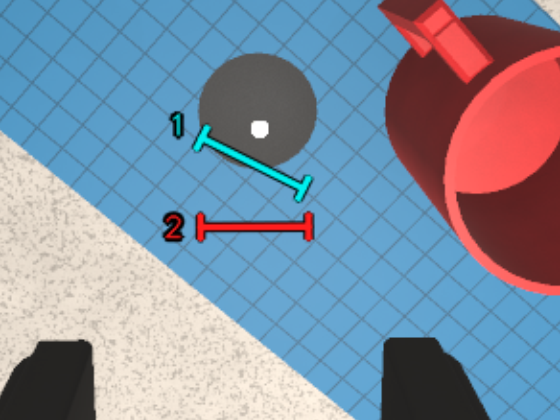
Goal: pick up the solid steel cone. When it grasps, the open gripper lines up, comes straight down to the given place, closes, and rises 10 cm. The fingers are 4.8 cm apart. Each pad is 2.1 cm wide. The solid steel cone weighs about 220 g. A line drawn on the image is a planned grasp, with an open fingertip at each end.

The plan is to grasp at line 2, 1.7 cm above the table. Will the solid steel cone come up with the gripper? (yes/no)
no
